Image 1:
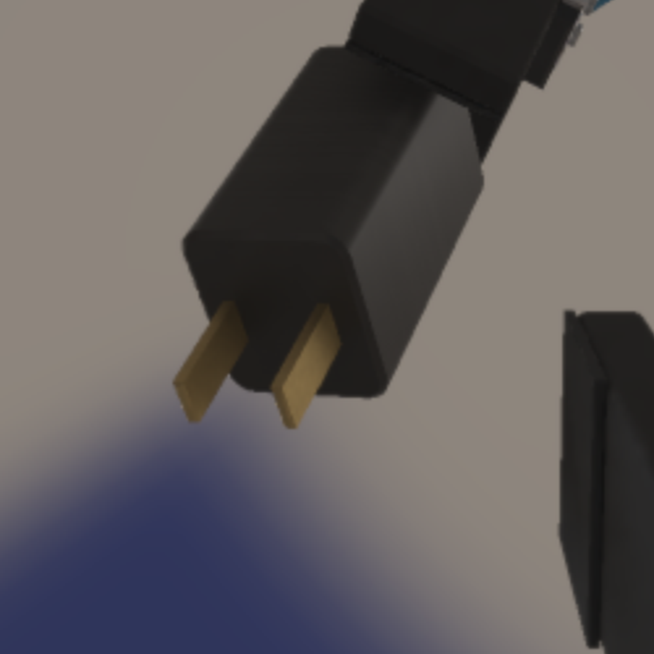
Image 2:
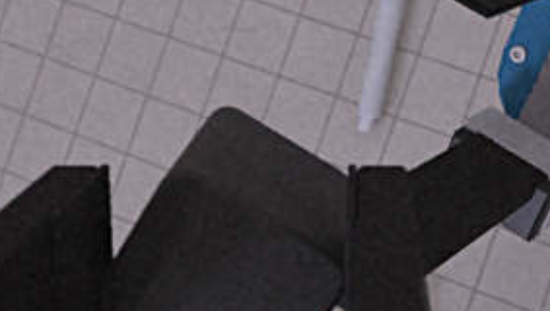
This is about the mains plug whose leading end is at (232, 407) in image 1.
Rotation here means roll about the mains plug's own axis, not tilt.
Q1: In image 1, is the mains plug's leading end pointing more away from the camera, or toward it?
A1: toward
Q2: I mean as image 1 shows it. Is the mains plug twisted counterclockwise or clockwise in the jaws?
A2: counterclockwise
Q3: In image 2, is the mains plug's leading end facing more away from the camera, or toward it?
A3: away
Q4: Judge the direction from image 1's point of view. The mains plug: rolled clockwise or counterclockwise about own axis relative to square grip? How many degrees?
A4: 31.9° counterclockwise
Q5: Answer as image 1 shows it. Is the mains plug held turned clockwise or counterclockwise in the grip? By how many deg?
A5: 31.9° counterclockwise
